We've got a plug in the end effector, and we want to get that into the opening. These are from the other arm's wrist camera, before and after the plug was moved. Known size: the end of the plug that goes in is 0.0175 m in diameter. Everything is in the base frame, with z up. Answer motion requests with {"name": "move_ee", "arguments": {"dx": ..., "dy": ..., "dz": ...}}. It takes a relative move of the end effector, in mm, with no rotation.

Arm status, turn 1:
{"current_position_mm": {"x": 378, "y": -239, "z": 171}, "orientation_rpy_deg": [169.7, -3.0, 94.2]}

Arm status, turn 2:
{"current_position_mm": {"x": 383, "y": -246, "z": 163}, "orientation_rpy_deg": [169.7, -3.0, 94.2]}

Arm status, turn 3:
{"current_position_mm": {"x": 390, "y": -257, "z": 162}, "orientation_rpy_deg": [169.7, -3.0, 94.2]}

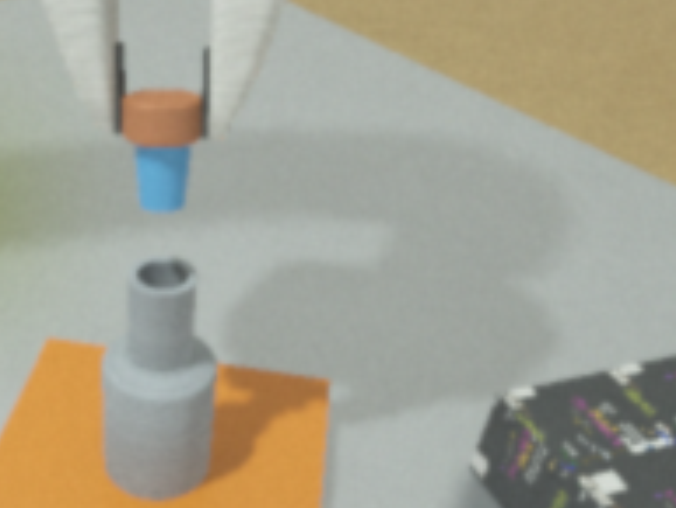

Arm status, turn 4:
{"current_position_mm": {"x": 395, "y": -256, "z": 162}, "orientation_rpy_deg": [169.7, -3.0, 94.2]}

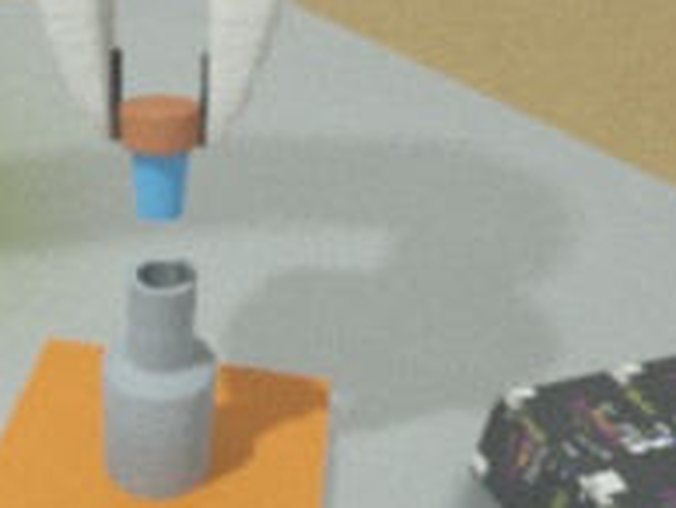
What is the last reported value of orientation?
[169.7, -3.0, 94.2]

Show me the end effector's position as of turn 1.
{"x": 378, "y": -239, "z": 171}

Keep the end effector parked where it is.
{"name": "move_ee", "arguments": {"dx": 0, "dy": 0, "dz": 0}}
